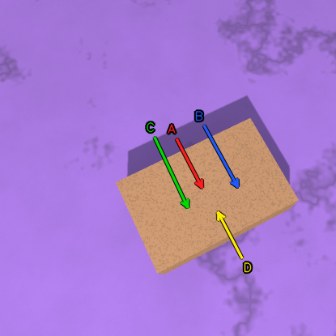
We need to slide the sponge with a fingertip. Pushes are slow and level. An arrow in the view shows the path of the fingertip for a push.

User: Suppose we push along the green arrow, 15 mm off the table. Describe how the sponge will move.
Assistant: It slides, and turns counterclockwise by about 25° (seen from above).
